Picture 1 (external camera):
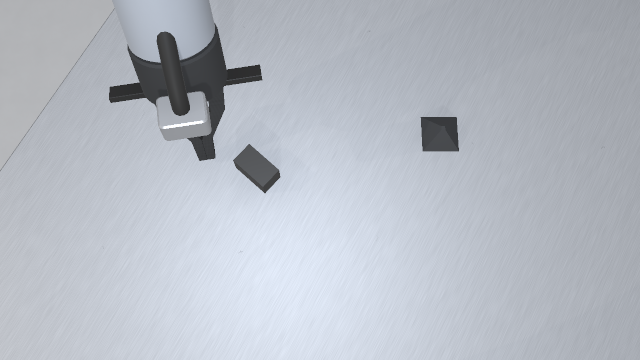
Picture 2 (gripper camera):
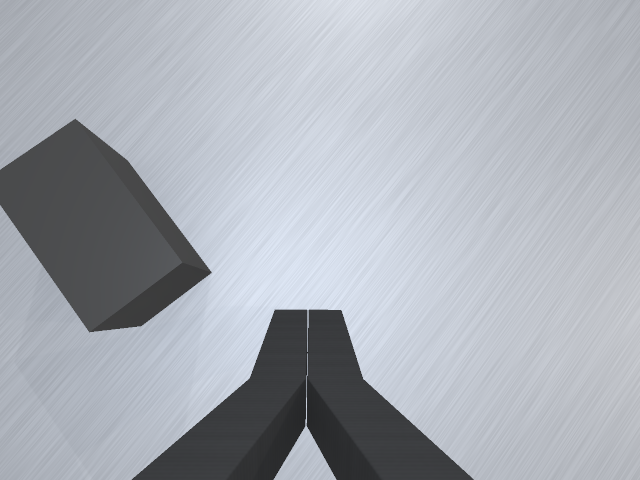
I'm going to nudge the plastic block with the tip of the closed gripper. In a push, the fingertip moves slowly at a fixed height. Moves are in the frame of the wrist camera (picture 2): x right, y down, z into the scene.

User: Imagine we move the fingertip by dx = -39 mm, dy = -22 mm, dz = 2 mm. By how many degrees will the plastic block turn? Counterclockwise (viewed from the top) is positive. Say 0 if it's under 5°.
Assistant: 11

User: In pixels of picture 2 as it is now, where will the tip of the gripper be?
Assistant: (146, 237)

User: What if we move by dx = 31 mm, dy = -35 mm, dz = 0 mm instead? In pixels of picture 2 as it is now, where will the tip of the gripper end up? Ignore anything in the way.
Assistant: (439, 181)
